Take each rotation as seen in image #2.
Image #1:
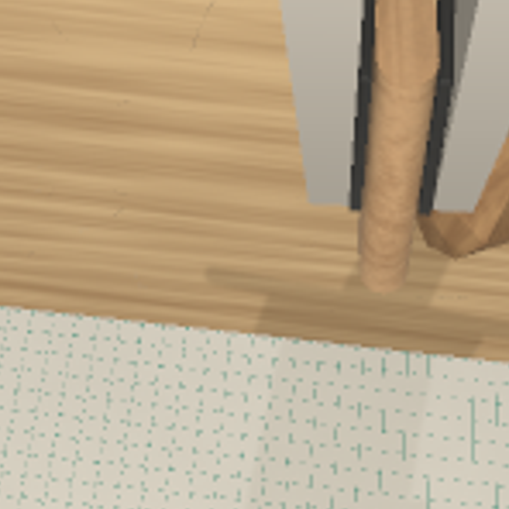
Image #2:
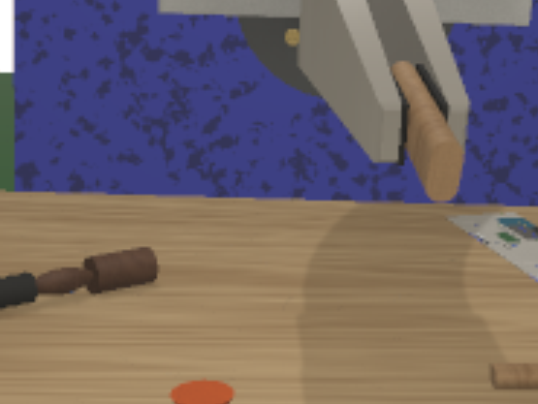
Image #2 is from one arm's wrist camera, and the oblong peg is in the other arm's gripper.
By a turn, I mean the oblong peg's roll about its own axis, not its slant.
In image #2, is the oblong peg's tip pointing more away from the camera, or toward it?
toward
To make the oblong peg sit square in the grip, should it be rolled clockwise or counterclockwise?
counterclockwise
